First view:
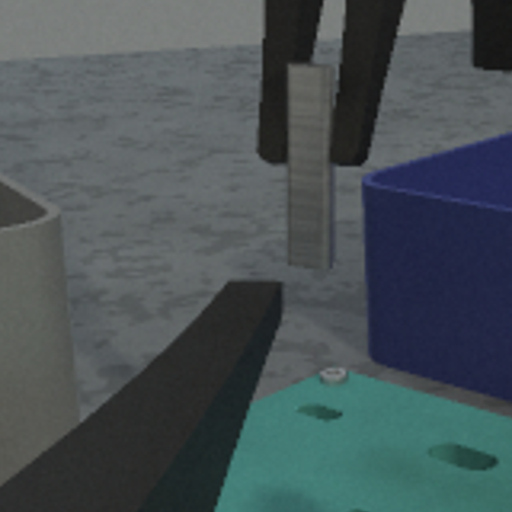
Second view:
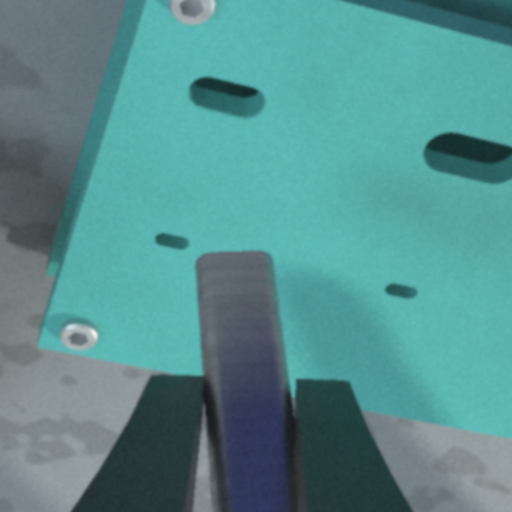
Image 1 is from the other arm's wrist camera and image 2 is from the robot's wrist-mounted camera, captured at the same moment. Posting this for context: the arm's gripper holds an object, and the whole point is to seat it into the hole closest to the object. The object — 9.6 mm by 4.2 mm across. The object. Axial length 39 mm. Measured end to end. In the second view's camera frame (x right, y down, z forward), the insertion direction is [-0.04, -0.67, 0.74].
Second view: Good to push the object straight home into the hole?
Not yet. Swing the object's rear end 3° left, pivoting on its tip. Twist it 16° clockwise, as seen from its rear end. Move the object 0.6 mm left and 1.7 mm to the near side. Then slide it straight in.
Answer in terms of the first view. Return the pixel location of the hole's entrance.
[319, 411]
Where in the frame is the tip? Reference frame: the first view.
[310, 265]
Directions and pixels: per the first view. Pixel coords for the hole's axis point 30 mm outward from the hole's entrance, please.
[311, 268]
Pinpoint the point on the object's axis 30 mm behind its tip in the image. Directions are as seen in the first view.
[310, 113]
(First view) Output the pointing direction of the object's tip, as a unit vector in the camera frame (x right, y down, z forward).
[-0.04, 0.97, 0.23]
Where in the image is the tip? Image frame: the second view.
[234, 264]
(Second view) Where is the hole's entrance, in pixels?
[226, 98]
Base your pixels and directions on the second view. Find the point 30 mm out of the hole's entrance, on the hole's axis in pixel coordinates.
[229, 246]
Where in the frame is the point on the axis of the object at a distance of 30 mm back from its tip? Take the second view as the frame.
[254, 456]
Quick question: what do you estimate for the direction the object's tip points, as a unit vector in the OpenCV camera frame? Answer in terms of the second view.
[-0.09, -0.66, 0.74]
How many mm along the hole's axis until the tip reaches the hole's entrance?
31.2 mm
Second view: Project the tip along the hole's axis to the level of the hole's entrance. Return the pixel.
[230, 108]
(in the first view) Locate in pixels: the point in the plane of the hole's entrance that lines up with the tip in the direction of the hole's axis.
[317, 415]
